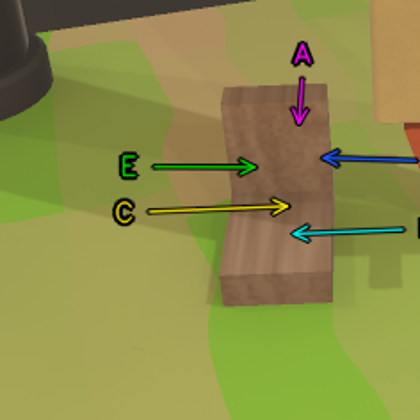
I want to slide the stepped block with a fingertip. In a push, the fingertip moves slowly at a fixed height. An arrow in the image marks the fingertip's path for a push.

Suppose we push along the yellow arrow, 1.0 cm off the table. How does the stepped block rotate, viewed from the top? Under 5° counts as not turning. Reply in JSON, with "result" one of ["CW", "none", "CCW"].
{"result": "CW"}
